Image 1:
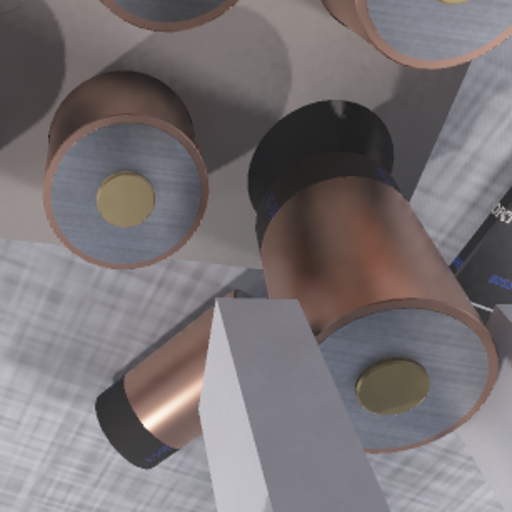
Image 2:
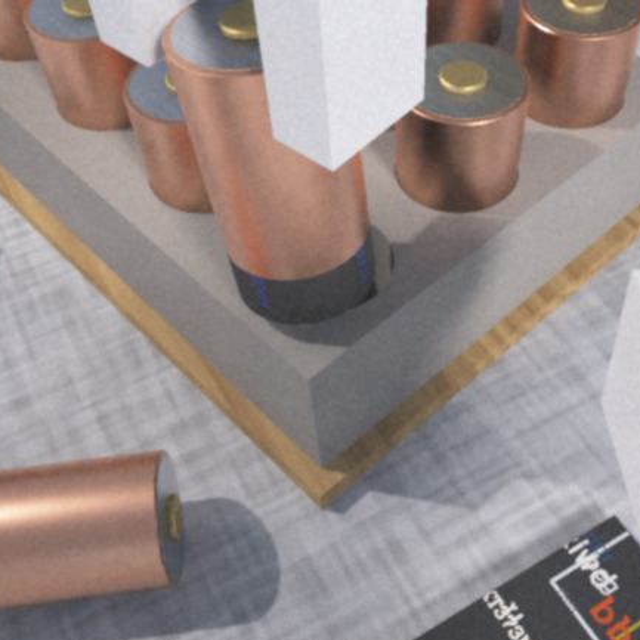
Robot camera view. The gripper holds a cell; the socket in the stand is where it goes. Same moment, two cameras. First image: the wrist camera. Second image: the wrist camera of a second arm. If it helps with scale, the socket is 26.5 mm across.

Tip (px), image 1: [326, 218]
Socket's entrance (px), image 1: [319, 172]
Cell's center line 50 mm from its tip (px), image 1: [390, 383]
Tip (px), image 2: [306, 274]
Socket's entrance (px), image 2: [326, 260]
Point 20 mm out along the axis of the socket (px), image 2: [318, 183]
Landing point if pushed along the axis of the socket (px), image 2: [308, 287]
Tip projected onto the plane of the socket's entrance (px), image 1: [321, 210]
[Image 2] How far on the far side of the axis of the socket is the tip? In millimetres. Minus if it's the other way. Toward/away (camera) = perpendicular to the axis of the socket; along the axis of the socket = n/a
-6.4
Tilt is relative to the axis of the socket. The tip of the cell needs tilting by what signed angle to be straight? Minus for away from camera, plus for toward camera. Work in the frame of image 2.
-4°
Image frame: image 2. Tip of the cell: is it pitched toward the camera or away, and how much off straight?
Toward, 4°
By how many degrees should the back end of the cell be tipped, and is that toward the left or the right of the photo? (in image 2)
4°, toward the right.
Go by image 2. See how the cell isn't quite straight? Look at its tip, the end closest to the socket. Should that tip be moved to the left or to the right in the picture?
Left
